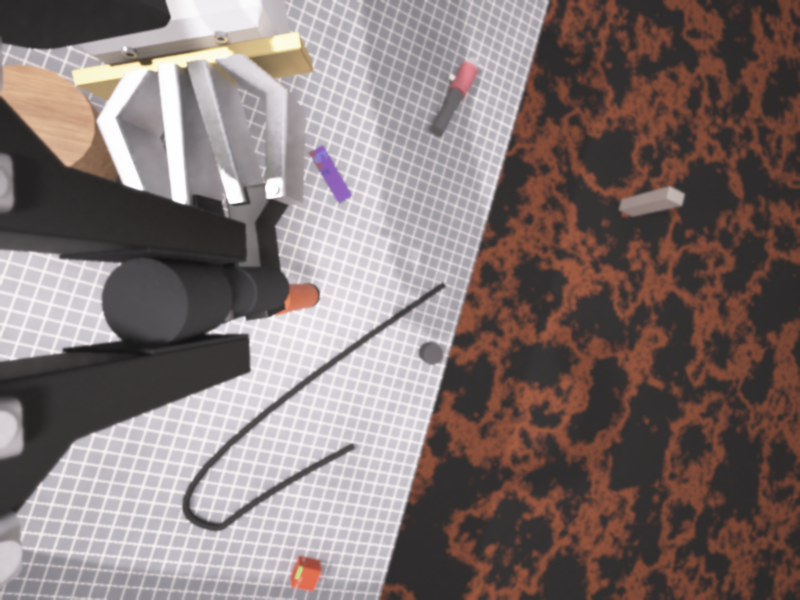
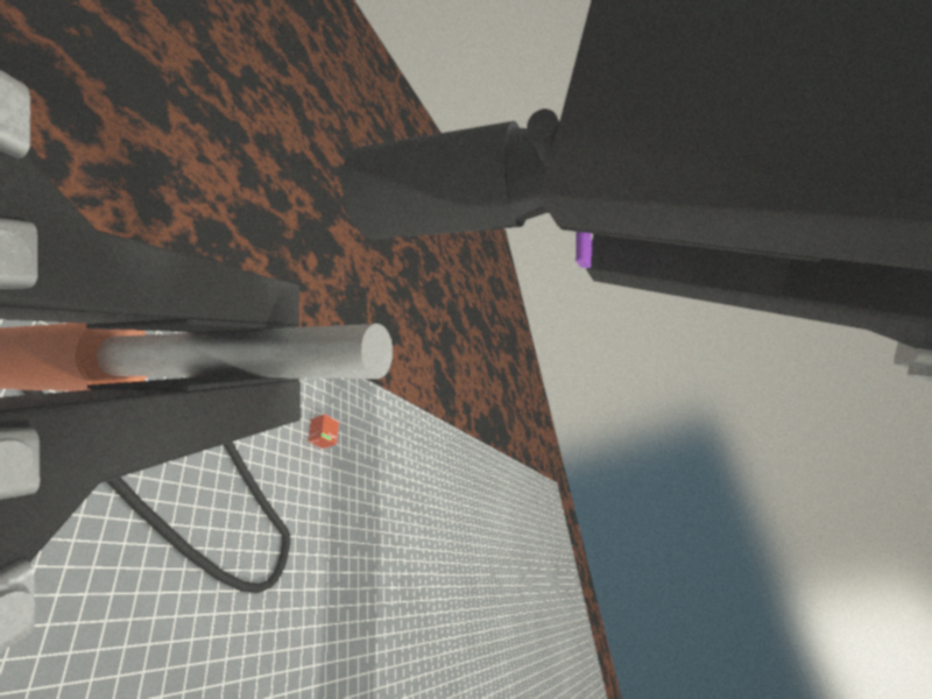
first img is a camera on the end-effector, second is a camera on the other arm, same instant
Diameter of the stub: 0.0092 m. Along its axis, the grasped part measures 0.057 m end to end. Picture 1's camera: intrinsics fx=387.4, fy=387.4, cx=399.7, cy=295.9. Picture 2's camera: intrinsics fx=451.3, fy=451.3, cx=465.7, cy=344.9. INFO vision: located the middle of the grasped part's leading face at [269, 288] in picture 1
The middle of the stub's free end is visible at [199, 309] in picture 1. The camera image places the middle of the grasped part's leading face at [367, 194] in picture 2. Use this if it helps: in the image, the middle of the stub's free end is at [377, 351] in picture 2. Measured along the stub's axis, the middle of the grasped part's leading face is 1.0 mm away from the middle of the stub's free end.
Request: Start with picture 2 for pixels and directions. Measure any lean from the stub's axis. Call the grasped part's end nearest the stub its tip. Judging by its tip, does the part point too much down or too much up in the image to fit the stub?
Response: up

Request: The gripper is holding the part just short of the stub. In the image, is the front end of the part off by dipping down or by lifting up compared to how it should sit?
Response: up

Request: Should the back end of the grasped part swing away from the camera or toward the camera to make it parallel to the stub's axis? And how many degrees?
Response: toward, 1°

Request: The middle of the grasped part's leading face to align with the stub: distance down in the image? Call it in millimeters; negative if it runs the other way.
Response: 25.5

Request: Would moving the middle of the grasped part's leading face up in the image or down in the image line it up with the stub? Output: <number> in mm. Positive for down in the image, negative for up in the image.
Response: 25.5
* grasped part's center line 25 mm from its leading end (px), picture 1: [231, 292]
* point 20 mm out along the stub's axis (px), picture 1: [161, 314]
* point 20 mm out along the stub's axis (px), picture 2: [489, 349]
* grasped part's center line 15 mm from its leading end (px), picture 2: [453, 183]
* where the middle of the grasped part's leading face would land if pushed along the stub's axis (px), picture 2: [361, 195]
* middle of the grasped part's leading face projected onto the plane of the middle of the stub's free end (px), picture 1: [270, 288]
